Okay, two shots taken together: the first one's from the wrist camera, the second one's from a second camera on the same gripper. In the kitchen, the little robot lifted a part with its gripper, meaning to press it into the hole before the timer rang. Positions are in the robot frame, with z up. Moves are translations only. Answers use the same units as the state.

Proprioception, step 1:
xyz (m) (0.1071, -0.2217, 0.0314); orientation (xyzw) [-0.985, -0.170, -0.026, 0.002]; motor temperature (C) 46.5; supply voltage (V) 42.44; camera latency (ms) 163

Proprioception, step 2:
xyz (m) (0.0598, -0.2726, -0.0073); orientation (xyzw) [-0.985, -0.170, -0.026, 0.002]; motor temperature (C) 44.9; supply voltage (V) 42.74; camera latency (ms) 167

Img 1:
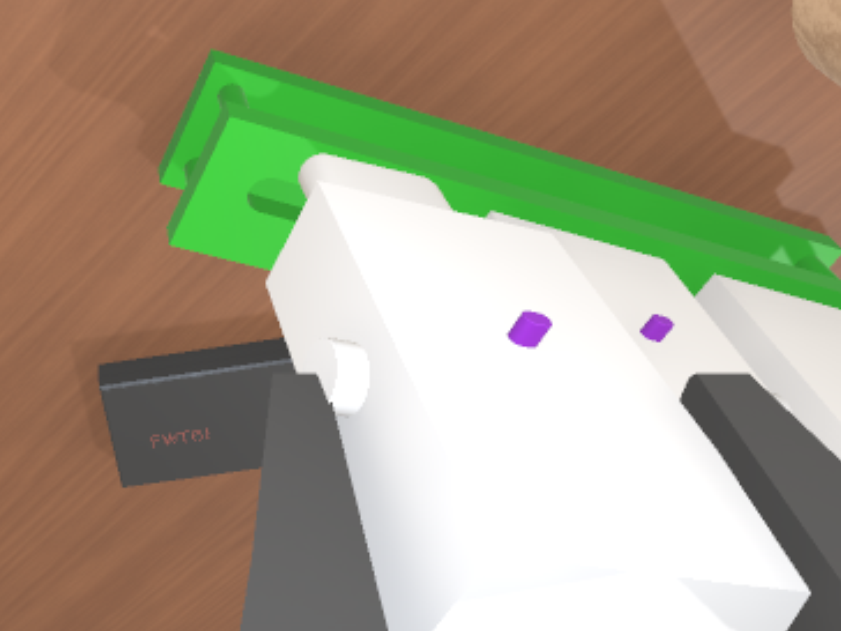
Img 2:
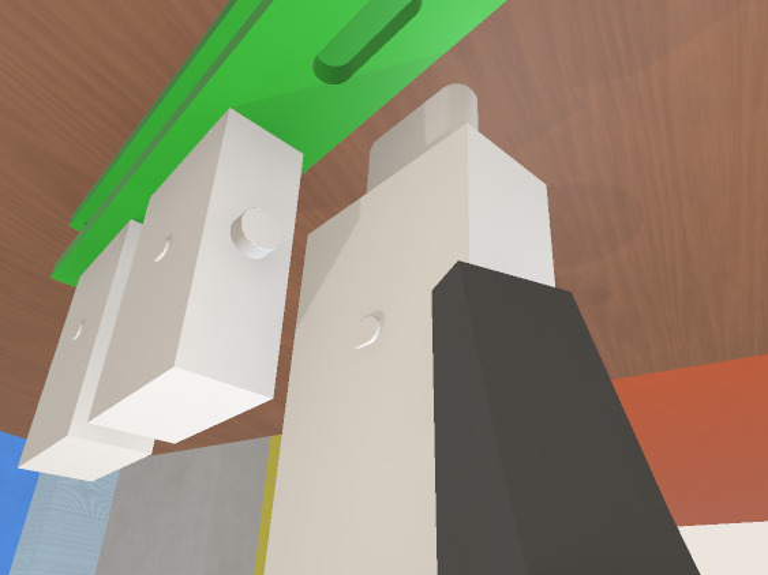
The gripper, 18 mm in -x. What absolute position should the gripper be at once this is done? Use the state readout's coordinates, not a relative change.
(0.0418, -0.2726, -0.0073)
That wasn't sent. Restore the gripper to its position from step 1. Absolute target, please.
(0.1071, -0.2217, 0.0314)
